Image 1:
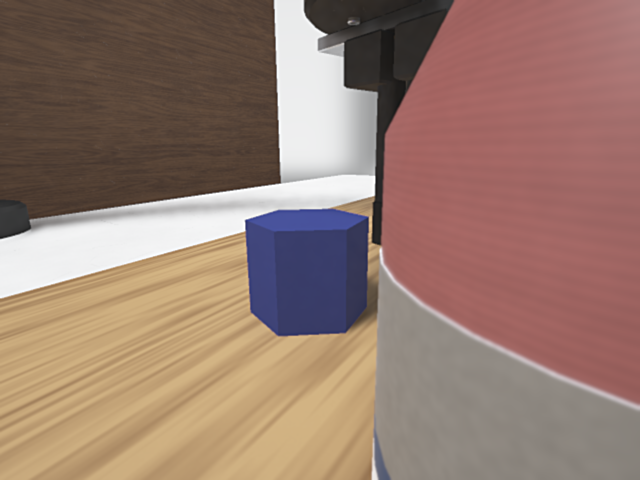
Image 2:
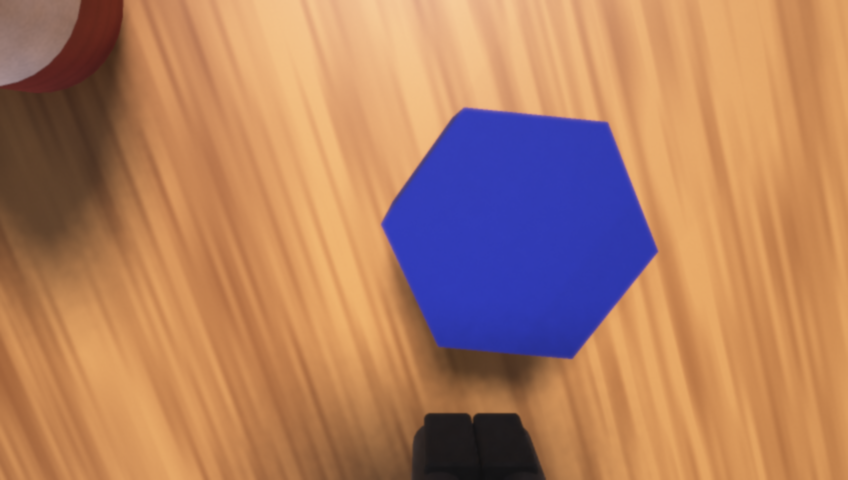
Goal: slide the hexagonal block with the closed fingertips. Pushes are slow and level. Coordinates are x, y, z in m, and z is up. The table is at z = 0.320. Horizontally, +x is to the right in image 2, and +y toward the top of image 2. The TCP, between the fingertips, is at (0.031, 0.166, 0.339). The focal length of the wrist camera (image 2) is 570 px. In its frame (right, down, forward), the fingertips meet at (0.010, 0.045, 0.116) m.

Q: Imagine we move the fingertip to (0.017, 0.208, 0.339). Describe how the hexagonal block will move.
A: It slides, and turns clockwise by about 35° (seen from above).

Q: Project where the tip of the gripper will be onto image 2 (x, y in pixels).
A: (403, 257)

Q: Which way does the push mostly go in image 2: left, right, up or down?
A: up

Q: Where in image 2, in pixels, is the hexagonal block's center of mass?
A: (504, 222)
